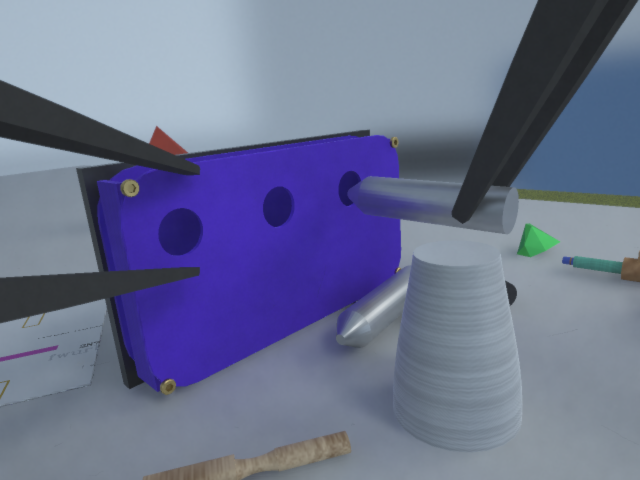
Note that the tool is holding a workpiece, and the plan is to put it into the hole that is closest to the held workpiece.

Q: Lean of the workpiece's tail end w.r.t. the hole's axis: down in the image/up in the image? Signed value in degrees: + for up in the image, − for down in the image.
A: -1

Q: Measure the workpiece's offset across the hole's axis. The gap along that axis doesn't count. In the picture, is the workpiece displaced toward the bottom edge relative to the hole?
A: Yes

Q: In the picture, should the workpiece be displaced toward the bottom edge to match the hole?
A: No

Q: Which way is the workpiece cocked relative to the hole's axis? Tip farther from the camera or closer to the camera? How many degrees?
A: 6° closer

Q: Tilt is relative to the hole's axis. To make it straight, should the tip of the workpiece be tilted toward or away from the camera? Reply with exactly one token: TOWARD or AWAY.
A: AWAY

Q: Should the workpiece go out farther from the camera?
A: Yes

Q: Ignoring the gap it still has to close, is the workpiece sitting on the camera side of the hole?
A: Yes
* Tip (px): [350, 193]
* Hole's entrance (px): [350, 188]
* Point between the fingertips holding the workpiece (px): [471, 214]
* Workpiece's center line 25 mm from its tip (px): [392, 198]
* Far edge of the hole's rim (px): [361, 189]
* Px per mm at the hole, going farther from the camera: 1.2
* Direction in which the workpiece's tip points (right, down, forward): [-0.77, -0.15, 0.62]
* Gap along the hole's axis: 9.8 mm
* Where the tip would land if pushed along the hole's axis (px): [336, 192]
